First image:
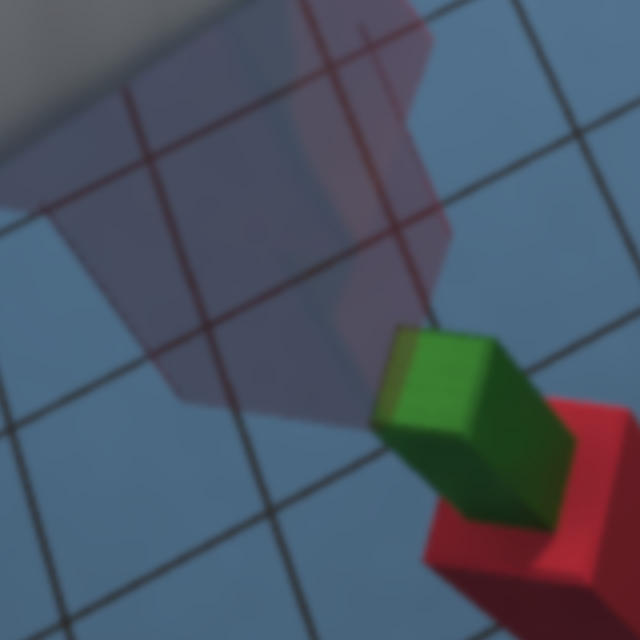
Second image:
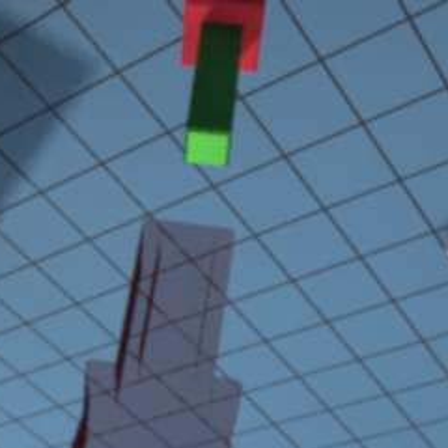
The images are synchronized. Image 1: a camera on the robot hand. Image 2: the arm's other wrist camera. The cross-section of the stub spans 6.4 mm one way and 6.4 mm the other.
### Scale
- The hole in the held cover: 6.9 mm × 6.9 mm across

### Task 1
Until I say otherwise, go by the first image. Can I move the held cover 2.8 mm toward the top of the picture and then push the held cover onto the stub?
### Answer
No. Tilt the held cover's rear end 3 degrees to the left and 7 degrees toward the bottom of the picture, pivoting on its leading end. Then make that move, and push it straight on.
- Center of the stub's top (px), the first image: (429, 380)
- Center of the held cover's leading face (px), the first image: (318, 313)
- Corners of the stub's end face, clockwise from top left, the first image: (399, 329), (485, 340), (461, 431), (373, 420)
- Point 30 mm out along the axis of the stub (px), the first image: (264, 203)
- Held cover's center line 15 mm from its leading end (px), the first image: (241, 176)
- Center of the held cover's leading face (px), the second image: (187, 249)
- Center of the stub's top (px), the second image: (207, 149)
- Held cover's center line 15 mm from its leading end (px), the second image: (170, 350)
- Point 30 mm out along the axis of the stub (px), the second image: (185, 315)
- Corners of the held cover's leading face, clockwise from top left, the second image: (143, 216), (236, 228), (228, 280), (142, 268)
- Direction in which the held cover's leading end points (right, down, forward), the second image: [0.17, -0.89, 0.42]
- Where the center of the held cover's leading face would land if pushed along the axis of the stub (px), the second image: (202, 134)
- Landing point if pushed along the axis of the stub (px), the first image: (430, 426)
